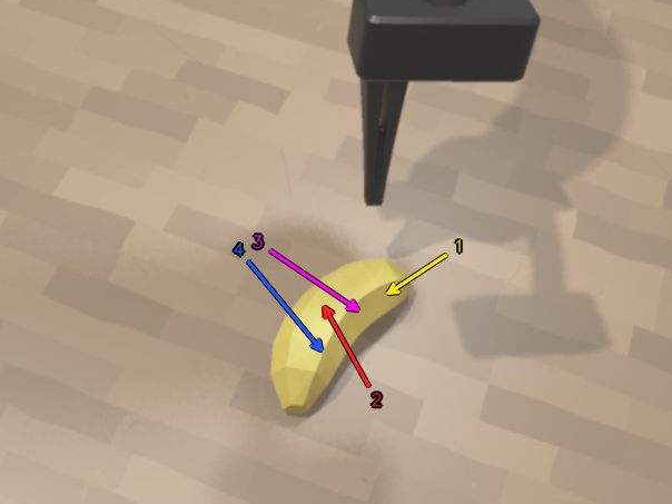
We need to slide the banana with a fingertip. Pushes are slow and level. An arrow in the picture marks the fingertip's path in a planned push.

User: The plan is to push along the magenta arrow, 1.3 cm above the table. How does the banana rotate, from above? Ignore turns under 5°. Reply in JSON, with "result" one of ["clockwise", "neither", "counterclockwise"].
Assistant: {"result": "clockwise"}
